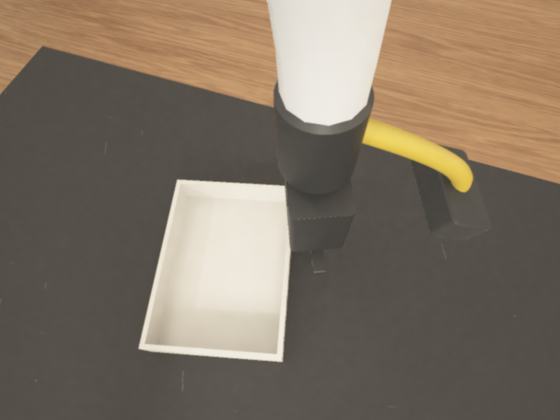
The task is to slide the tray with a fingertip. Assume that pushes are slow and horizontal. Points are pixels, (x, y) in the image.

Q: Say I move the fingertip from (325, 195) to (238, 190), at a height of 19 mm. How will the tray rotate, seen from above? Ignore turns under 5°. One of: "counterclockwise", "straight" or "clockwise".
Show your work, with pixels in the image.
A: In the image, it goes mostly left.
The center of mass is at (227, 266).
The push's line passes above the center of mass.
Pushing left, above the center of mass, turns it counterclockwise.
Answer: counterclockwise
